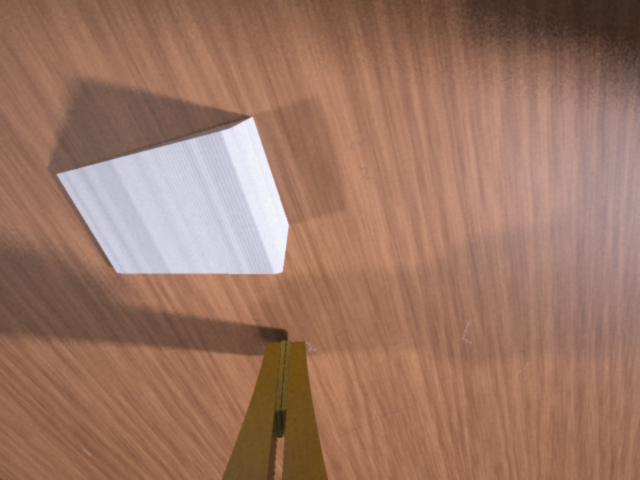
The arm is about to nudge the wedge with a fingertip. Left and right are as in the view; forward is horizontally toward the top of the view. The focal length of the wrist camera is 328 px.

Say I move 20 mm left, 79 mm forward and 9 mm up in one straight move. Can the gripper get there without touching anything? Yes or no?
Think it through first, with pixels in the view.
Path of the gripper's tip: (287, 352) to (196, 150)
Height above the table: 4 mm to 13 mm
After 42 mm, a finger hits the wedge at (210, 273).
Answer: No

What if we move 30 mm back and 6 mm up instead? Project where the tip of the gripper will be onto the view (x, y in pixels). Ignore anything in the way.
(289, 419)

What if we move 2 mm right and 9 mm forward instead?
(290, 334)

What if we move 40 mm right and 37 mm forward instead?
(397, 268)

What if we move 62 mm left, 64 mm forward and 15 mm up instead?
(34, 215)
